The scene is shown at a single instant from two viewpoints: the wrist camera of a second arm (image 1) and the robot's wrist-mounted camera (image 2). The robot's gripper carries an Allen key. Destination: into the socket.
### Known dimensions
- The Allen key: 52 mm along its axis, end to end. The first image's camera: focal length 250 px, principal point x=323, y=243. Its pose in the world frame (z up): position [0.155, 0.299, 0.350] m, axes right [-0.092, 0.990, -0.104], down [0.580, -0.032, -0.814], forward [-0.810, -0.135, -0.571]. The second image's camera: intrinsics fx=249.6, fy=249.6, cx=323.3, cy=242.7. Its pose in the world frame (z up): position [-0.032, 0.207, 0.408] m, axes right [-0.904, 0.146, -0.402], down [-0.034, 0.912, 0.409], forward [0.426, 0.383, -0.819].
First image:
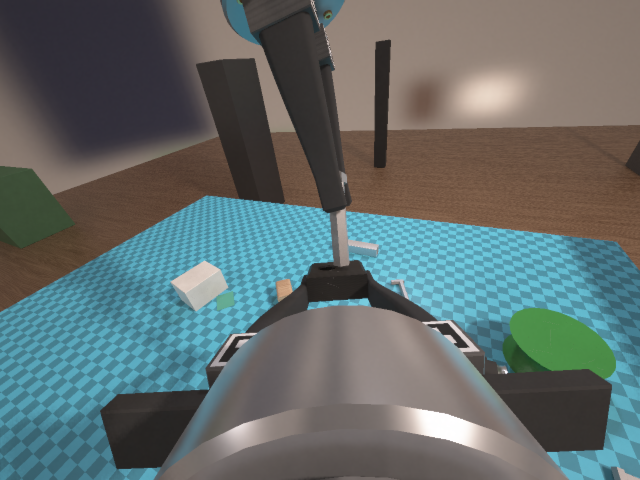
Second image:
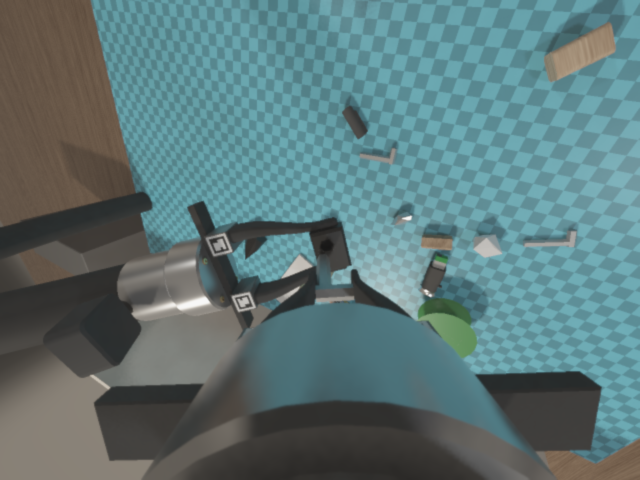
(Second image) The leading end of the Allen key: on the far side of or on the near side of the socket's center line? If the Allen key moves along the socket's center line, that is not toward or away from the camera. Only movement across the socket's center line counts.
far side
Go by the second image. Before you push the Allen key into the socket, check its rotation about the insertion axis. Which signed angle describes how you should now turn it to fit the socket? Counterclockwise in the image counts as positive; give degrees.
+11°
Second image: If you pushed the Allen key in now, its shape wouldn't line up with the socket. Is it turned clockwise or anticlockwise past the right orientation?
It's turned clockwise past it.
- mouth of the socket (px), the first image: x=327, y=267
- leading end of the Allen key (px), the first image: x=341, y=265
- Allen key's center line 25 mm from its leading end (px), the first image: x=338, y=220
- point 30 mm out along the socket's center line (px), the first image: x=322, y=216
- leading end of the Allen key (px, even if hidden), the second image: x=323, y=258
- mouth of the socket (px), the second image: x=326, y=246
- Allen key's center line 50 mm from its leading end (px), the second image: x=324, y=295
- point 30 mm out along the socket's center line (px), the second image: x=328, y=263
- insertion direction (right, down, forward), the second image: [-0.02, -0.36, 0.93]
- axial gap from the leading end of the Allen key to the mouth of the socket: 2.2 mm
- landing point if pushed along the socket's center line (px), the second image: x=323, y=257
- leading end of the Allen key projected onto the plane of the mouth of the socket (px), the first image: x=342, y=268
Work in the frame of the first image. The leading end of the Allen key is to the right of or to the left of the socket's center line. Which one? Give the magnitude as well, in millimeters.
right, 8.4 mm
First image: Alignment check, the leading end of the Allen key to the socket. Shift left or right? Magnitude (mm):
left, 8.4 mm
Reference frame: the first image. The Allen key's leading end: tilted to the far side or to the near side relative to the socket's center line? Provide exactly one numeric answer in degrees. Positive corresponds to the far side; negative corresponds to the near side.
0
